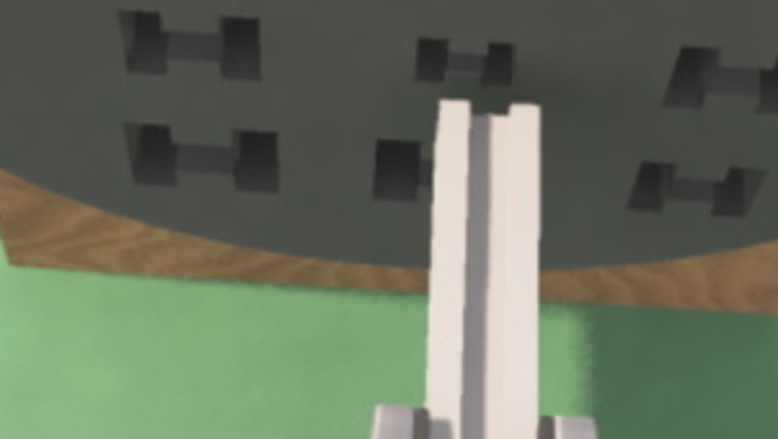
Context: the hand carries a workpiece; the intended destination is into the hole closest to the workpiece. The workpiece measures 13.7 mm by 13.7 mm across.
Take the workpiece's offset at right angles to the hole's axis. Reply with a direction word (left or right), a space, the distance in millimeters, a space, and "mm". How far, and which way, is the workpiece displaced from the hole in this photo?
right 3.3 mm
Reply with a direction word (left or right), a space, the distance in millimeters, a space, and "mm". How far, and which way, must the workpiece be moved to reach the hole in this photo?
left 3.3 mm
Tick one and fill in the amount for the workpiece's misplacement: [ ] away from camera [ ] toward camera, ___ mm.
Away from camera, 5.2 mm
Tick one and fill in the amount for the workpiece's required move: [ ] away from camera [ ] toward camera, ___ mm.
Toward camera, 5.2 mm
